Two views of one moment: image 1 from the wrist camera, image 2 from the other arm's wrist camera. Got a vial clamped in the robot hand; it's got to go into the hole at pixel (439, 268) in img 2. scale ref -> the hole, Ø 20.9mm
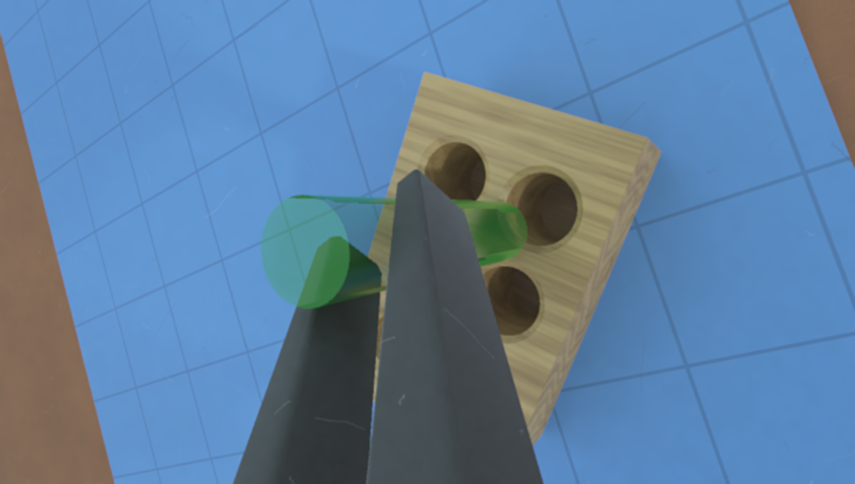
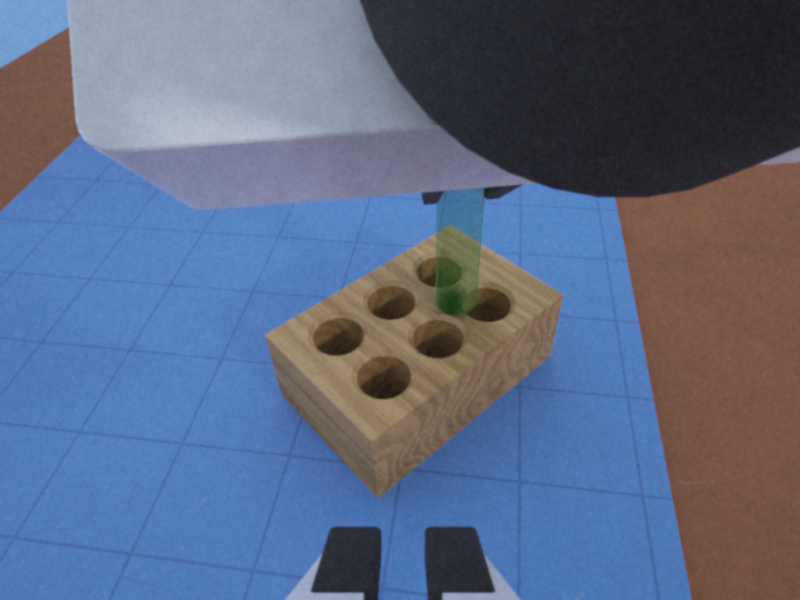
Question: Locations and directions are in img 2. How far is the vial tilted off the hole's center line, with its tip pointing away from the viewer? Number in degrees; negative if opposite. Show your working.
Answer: Tip at [456, 302]
50 mm back along its center line: [460, 205]
If it were straight, that would be at [460, 205]
The difference has a component of 0.0 px away from the viewer
At about 1.59 px/mm, that's 0.0 / 1.59 = 0.0 mm
Its tail end leans asin(0.0 / 50) = 0° that way
=> 0

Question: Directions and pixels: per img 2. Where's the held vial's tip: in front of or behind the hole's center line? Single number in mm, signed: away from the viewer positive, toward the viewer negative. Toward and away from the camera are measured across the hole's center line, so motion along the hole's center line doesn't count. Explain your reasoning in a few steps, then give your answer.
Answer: Img 2: tip at [456, 302], hole at [439, 268]
Img 1: tip at [499, 231], hole at [451, 176]
Let g be the gap along the axis, d the offset away from img 2's camera, and s the offset to the right in img 2
s ≈ 7.7 mm
In img 2 it looks -14.0 mm out along the axis: 0.75 g + 0.66 d - 0.01 s = -14.0
In img 1 it looks 14.1 mm across the axis (down is positive): -0.85 d - 0.52 s = 14.1
Solving: g = 0.2 mm, d = -21.3 mm
=> -21.3

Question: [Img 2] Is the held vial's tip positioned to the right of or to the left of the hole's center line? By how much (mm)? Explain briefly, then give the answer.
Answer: Tip at [456, 302], hole at [439, 268]
Gap along the axis ≈ 0.2 mm
Pushed straight in, it lands at [455, 302]
Its miss has a component of 17.5 px to the right
Scale that way ≈ 2.28 px/mm
Offset = 17.5 / 2.28 = 7.7 mm
=> 7.7 mm right
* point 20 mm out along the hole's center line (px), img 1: [419, 172]
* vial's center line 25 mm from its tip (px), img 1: [464, 235]
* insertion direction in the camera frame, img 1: [0.47, -0.07, 0.88]
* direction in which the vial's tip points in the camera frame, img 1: [0.47, -0.07, 0.88]
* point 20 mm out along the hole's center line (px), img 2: [440, 233]
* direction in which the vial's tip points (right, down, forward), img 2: [0.03, 0.72, 0.69]
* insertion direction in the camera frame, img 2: [0.03, 0.72, 0.69]
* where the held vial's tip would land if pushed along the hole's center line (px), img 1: [499, 231]

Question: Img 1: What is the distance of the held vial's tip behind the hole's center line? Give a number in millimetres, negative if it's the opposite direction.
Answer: -16.0
